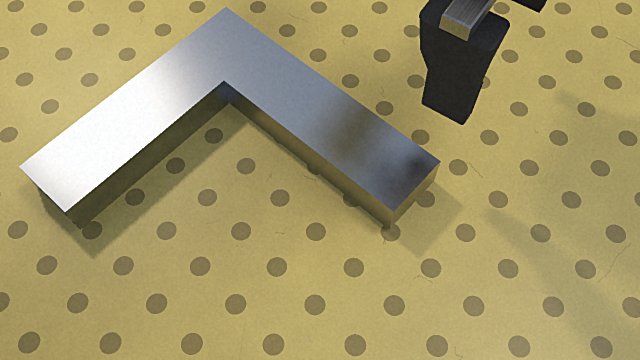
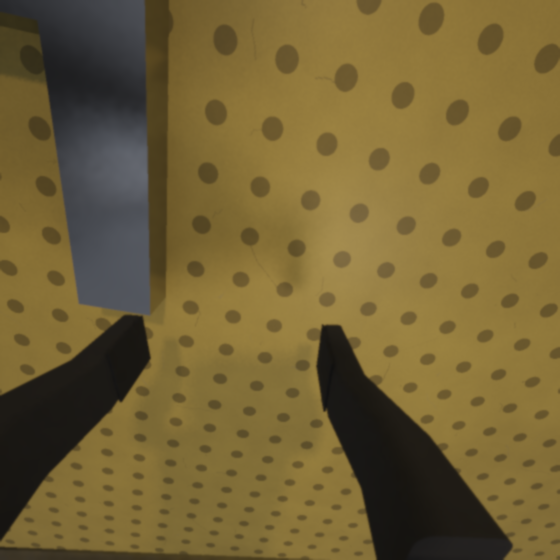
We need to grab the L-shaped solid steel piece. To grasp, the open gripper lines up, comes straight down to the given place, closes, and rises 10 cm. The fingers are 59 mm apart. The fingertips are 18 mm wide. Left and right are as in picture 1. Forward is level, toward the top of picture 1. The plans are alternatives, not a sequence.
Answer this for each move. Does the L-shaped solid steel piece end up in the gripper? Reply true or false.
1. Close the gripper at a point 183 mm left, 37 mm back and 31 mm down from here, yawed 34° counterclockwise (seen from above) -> false
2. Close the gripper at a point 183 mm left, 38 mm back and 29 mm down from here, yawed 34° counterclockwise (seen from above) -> false
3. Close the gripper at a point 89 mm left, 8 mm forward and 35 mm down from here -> true
